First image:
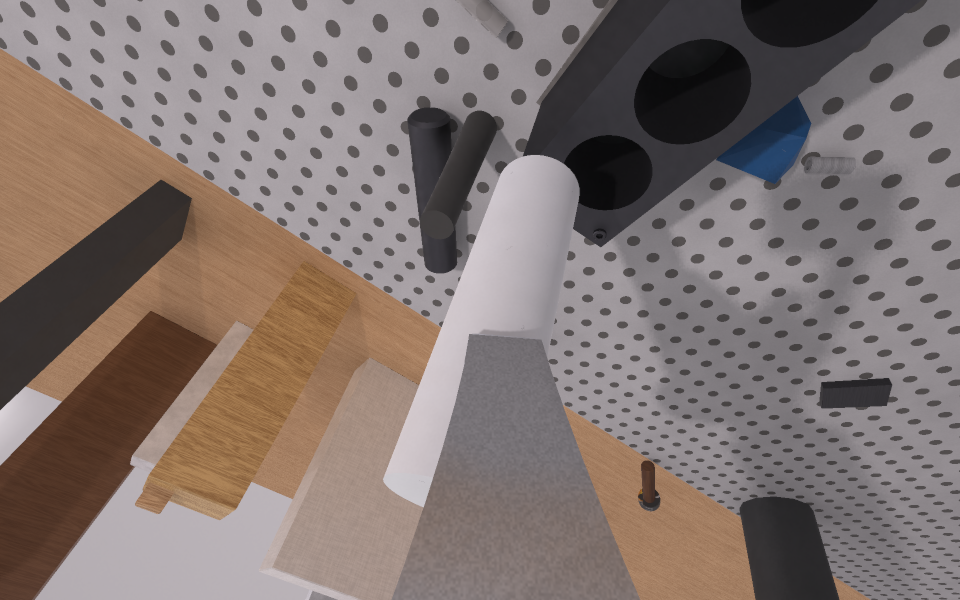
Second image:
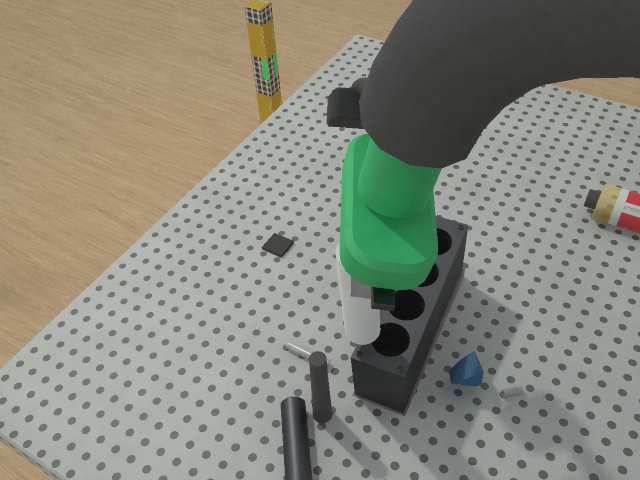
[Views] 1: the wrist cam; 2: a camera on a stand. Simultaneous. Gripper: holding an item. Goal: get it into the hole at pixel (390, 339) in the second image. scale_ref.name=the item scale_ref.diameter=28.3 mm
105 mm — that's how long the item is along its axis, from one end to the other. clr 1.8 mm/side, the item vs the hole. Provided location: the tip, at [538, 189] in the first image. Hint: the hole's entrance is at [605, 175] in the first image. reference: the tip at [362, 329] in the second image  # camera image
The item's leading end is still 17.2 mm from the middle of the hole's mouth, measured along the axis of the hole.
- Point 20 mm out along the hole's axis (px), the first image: [600, 210]
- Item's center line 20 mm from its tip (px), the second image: [361, 316]
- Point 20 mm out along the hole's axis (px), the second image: [390, 327]
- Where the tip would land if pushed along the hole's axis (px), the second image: [363, 340]
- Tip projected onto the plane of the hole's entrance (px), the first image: [546, 161]

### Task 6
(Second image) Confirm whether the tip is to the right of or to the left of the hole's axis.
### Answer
Left

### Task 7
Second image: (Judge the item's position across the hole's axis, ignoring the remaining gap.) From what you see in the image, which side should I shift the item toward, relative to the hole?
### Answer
The right

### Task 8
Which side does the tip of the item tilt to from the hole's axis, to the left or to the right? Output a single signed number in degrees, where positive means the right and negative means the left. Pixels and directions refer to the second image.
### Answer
0.0

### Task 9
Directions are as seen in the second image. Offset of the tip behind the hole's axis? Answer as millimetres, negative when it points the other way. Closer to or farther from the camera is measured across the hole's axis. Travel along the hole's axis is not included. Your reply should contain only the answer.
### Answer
0
